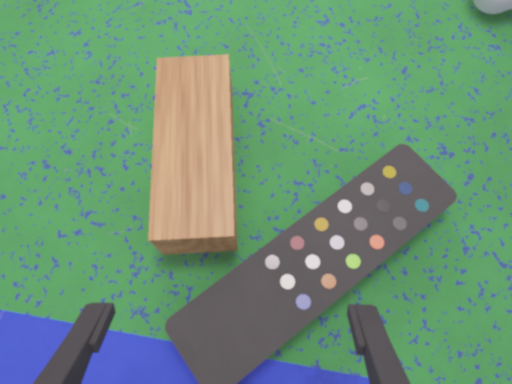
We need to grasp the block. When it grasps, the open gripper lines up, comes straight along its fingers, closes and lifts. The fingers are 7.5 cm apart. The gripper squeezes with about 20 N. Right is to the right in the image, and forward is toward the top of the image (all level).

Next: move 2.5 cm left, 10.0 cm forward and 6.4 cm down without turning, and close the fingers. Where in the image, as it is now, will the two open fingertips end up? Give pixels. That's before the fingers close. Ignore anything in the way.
(132, 133) and (265, 133)

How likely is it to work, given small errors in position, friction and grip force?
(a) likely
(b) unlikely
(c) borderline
a
